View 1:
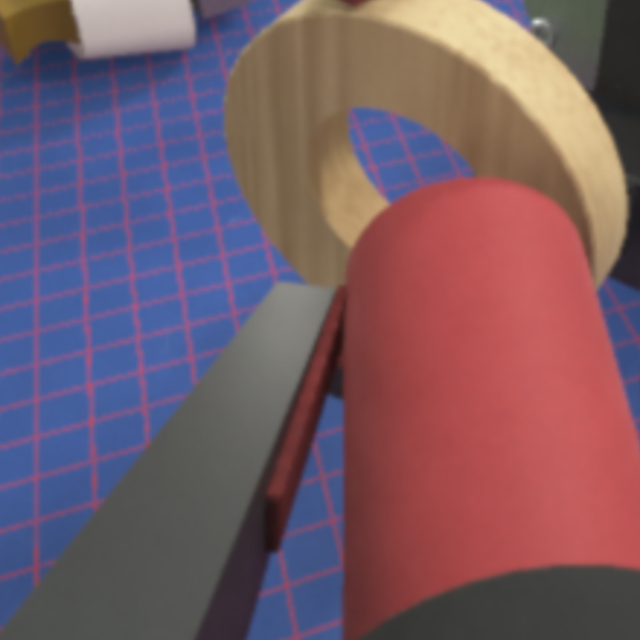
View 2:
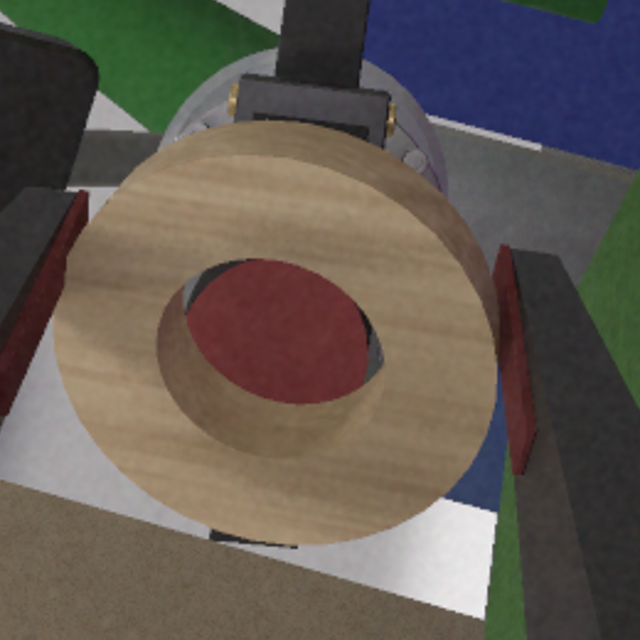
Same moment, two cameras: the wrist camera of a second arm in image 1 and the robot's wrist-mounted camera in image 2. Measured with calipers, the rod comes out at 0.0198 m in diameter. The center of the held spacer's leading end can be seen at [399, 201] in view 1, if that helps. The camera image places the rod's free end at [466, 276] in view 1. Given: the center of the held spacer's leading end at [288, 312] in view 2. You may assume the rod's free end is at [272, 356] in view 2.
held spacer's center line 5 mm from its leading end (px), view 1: [427, 169]
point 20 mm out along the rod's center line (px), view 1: [448, 147]
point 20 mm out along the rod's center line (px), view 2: [268, 379]
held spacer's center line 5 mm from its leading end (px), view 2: [275, 346]
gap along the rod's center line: 12.1 mm
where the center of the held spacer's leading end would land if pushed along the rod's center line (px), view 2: [288, 306]
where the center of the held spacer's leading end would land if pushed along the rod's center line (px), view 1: [404, 286]
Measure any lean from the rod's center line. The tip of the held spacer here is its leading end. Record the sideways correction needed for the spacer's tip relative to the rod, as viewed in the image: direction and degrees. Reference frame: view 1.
Right, 34°
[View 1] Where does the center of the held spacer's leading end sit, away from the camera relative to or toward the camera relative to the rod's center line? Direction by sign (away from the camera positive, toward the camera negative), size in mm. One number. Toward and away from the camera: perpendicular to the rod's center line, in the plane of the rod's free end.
0.1
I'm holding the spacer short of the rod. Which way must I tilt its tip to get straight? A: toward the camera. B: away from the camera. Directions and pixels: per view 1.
A
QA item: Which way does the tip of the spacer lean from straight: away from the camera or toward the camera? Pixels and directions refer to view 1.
The tip leans 5° away from the camera.
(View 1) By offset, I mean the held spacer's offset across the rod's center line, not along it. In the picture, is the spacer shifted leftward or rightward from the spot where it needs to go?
It's shifted leftward.
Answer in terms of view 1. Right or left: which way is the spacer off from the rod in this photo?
It's off to the left.
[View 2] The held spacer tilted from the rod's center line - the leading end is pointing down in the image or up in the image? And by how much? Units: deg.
up, 32°
